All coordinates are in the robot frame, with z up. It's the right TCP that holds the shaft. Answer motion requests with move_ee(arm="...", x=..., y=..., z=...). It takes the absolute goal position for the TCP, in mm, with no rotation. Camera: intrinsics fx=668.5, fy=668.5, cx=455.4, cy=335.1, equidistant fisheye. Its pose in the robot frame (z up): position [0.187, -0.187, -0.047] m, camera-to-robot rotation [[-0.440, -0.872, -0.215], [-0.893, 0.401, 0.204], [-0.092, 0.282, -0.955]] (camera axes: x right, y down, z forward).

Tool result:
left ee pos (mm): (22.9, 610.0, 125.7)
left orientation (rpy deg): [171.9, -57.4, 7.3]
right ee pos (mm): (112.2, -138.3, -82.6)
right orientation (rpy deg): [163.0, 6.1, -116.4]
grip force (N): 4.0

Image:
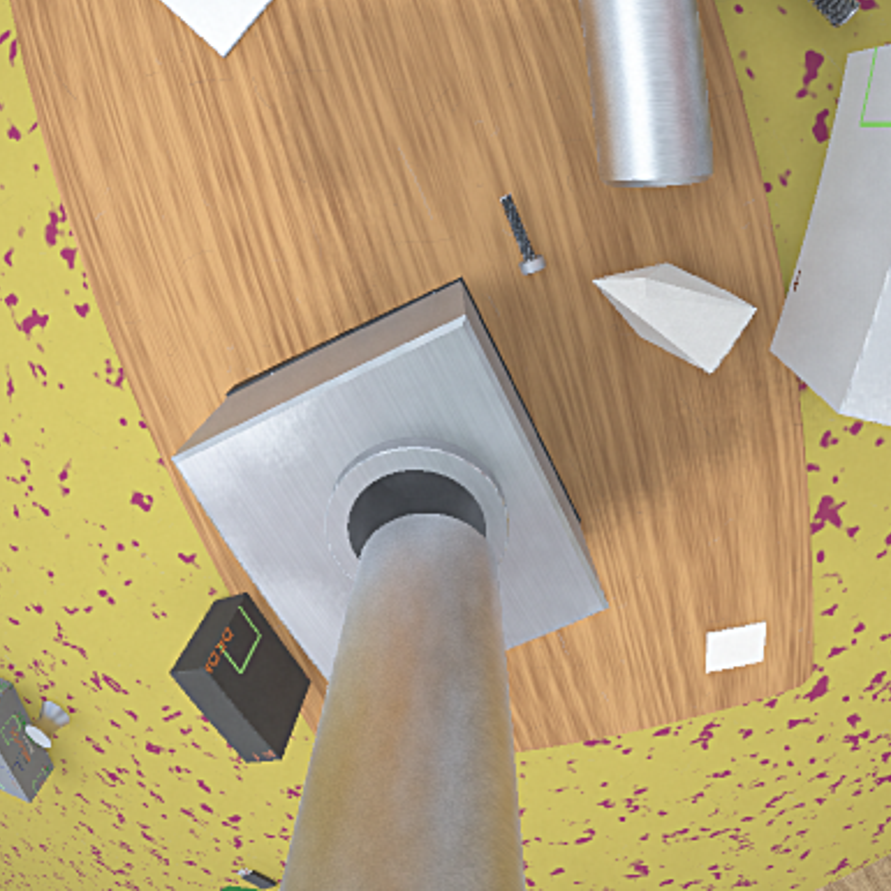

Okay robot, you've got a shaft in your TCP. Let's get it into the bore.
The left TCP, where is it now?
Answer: (22.9, 610.0, 125.7)
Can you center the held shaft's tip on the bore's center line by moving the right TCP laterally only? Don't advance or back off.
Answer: move_ee(arm="right", x=117.1, y=-137.3, z=-82.5)
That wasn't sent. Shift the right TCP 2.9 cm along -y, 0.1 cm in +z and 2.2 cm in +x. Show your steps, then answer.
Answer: Now at (112.2, -138.3, -82.6)
Move by (22.0, -29.0, 1.0)
x: 112.2 + 22.0 = 134.2
y: -138.3 - 29.0 = -167.3
z: -82.6 + 1.0 = -81.6
Answer: move_ee(arm="right", x=134.2, y=-167.3, z=-81.6)
